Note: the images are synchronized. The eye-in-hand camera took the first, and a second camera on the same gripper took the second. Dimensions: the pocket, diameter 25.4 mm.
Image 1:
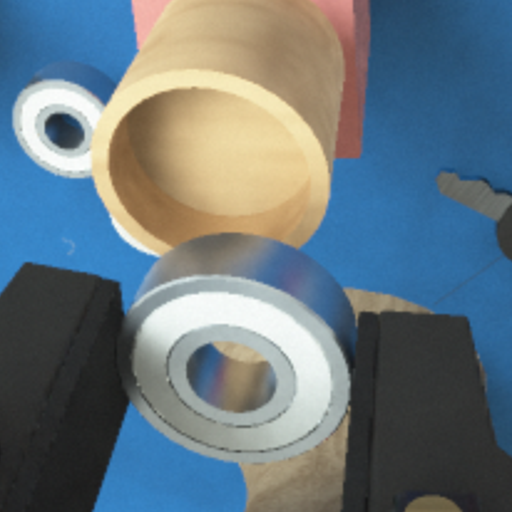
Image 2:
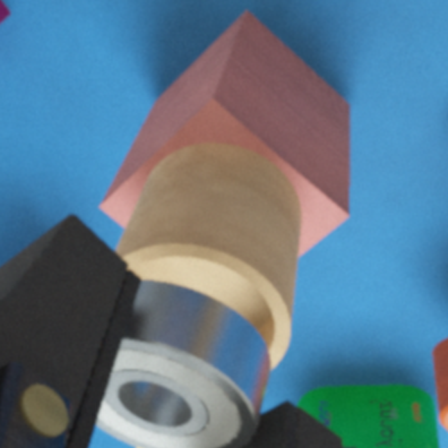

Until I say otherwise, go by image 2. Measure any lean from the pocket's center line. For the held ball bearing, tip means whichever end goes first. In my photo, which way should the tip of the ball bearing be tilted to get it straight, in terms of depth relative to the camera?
Away from the camera
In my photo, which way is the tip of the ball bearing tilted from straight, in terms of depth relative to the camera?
Toward the camera
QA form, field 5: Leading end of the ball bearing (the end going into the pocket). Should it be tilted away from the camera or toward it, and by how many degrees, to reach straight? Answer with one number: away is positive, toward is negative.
9°
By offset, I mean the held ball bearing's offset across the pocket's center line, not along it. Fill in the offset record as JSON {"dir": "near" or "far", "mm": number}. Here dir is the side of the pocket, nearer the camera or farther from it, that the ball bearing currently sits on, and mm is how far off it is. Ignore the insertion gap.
{"dir": "near", "mm": 10.8}
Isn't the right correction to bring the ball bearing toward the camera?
No
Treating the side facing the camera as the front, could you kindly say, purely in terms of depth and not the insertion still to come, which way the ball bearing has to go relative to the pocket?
Toward the back
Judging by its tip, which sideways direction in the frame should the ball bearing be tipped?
Left
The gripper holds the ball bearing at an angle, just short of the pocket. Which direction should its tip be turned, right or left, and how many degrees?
Left, 4 degrees
